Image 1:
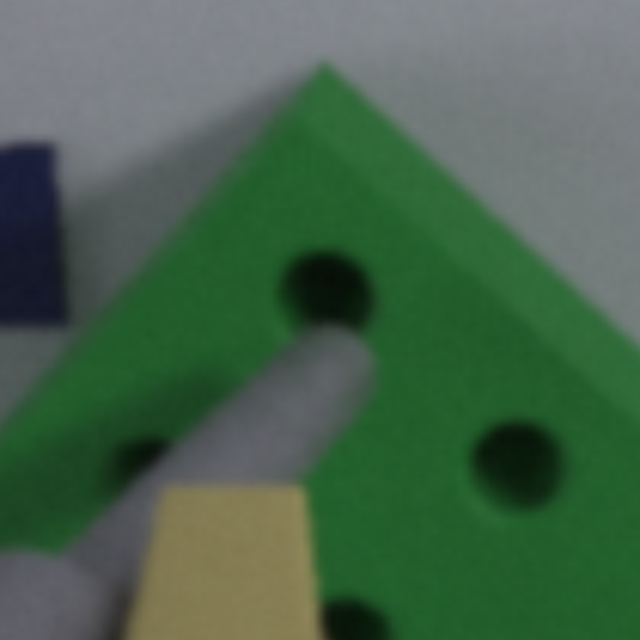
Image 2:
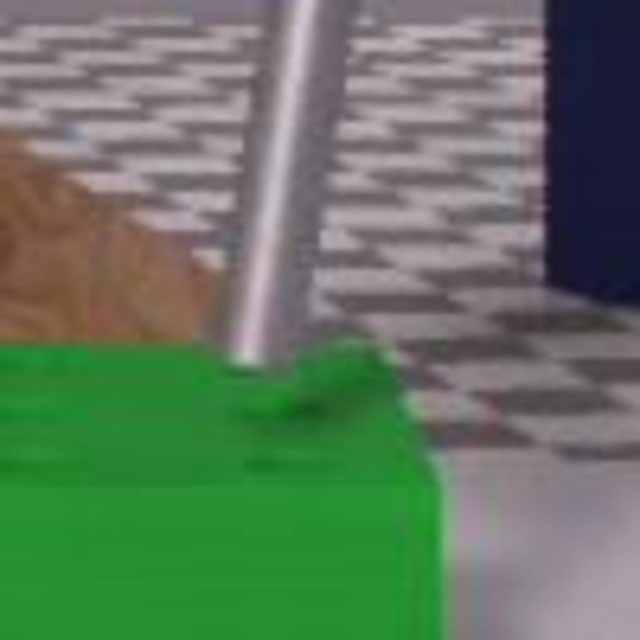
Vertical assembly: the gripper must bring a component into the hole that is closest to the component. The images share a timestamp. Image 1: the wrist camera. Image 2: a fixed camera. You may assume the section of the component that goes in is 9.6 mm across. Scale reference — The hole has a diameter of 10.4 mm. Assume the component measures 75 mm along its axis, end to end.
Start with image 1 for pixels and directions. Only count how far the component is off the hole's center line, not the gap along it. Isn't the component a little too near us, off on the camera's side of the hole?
No

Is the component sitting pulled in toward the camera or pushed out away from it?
Pushed out away from the camera, 3.7 mm.

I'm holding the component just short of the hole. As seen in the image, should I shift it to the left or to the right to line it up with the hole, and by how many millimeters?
To the left, 1.9 mm

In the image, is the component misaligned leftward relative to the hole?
No

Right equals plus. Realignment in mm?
-1.9 mm

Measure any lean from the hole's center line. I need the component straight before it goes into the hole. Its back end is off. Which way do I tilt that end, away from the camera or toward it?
Toward the camera.

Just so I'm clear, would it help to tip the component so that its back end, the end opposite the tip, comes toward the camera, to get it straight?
Yes

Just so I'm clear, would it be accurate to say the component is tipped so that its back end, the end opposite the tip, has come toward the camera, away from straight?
No

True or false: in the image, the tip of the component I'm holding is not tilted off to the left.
True

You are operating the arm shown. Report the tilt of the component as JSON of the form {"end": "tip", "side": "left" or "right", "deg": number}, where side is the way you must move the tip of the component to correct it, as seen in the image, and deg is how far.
{"end": "tip", "side": "left", "deg": 14}
